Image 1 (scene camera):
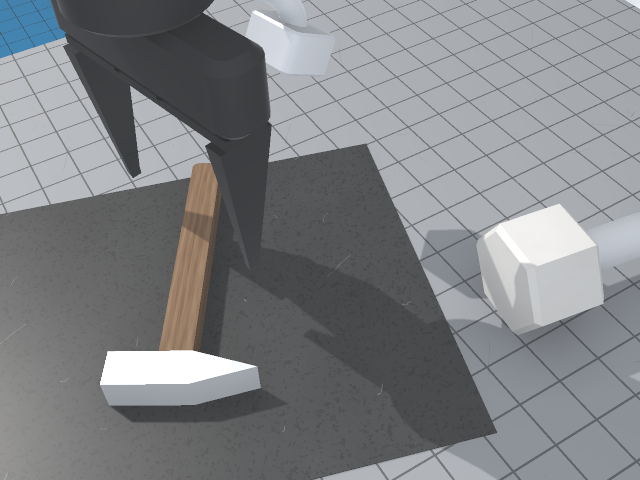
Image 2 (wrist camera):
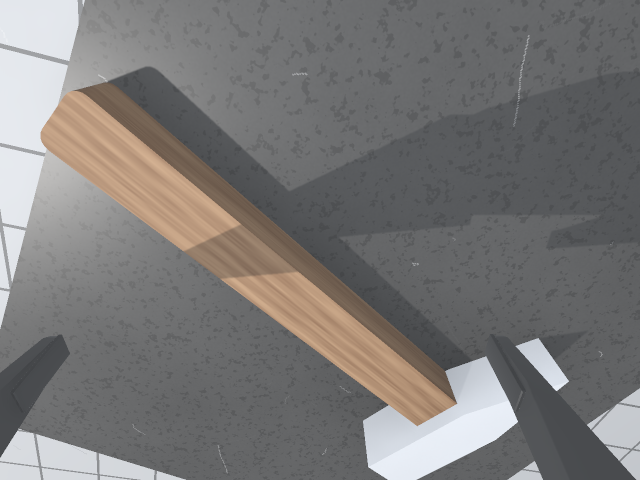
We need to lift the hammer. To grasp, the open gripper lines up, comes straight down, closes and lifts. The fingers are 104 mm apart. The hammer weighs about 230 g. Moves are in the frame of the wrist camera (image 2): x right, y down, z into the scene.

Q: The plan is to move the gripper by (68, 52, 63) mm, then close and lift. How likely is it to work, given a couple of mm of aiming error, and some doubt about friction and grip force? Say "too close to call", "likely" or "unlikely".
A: likely

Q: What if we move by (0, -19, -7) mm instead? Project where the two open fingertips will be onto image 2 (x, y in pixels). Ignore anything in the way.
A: (47, 268) and (499, 268)

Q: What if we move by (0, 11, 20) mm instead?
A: (110, 361) and (458, 360)

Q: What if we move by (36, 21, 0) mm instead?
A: (211, 429) and (630, 428)
